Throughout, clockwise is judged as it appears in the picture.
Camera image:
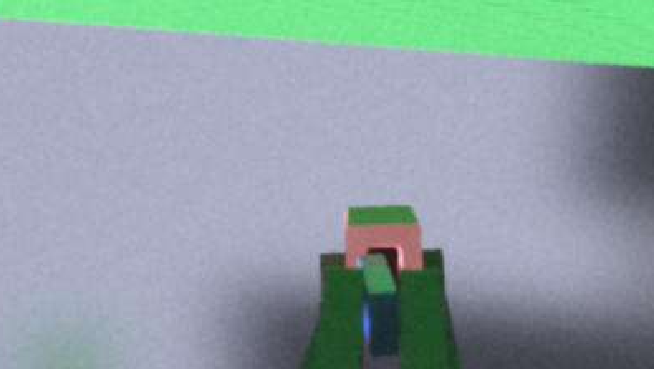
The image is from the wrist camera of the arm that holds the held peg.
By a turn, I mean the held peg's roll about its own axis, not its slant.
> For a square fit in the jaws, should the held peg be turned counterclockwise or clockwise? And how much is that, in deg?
4 deg clockwise
